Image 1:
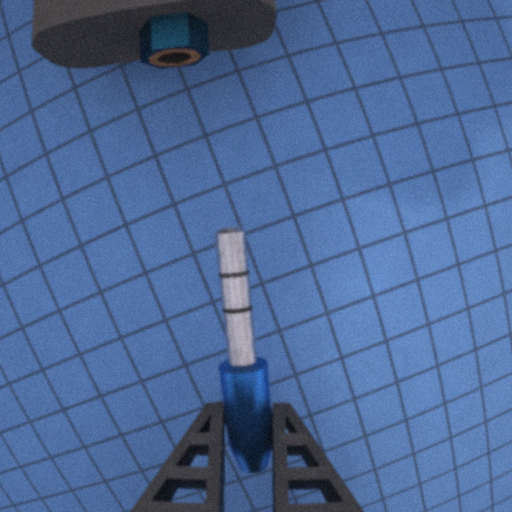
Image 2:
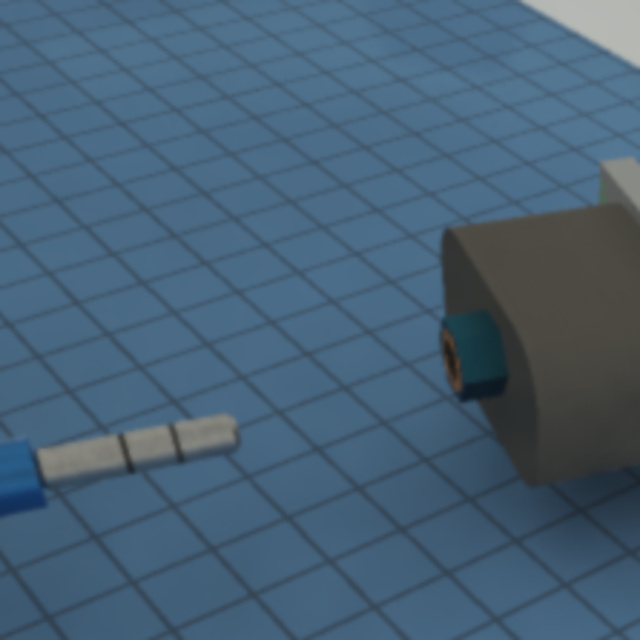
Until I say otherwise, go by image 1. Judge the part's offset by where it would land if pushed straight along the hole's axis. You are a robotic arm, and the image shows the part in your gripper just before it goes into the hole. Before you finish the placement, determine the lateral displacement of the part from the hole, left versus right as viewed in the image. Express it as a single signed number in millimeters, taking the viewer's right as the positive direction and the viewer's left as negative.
+9.0 mm
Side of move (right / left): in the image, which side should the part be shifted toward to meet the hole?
Left
